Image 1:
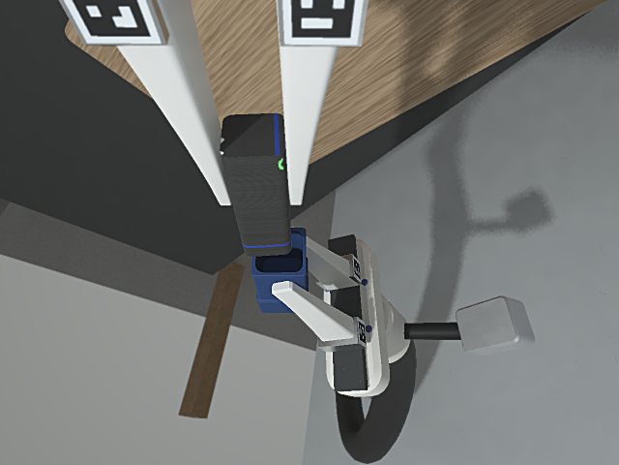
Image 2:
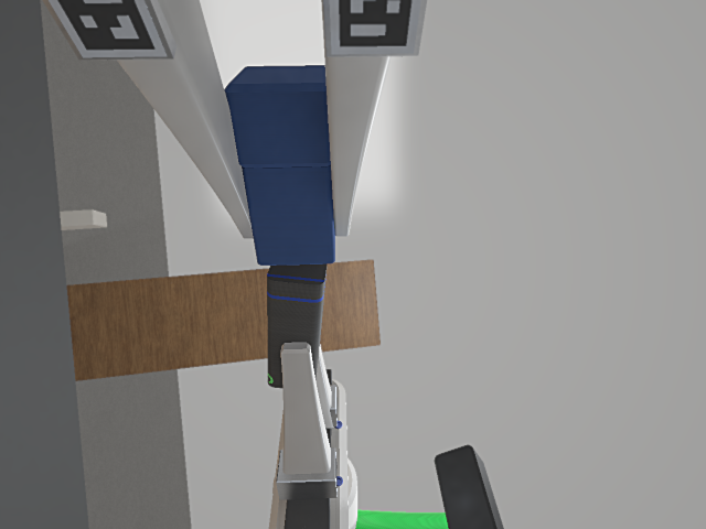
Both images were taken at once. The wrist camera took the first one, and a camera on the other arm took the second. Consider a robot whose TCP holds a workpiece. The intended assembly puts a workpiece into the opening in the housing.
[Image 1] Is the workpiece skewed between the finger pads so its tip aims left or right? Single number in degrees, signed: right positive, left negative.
0
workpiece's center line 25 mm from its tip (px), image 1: (263, 201)

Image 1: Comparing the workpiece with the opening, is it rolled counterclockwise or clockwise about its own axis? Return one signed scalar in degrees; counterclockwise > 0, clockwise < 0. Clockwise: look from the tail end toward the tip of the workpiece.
3

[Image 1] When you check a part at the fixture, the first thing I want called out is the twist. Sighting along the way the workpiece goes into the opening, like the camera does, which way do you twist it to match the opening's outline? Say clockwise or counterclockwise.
clockwise
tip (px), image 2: (298, 266)
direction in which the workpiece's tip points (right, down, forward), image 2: [0.11, -0.82, -0.56]
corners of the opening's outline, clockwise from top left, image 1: (257, 230), (302, 230), (302, 272), (254, 272)
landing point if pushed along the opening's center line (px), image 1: (269, 248)
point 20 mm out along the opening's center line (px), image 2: (303, 288)

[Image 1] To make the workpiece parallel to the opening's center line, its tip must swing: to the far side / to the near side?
far side

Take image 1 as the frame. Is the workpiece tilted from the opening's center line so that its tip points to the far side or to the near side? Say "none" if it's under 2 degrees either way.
near side
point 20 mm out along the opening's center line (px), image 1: (277, 231)
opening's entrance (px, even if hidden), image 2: (298, 244)
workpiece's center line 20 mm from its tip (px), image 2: (296, 305)
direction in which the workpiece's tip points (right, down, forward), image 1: [-0.01, 0.58, 0.81]

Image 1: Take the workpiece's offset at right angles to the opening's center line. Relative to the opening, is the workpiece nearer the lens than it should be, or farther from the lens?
Farther
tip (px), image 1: (267, 235)

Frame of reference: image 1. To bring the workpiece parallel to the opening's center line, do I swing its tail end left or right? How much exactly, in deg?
1 degree left
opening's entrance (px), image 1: (279, 250)
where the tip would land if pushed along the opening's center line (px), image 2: (295, 238)
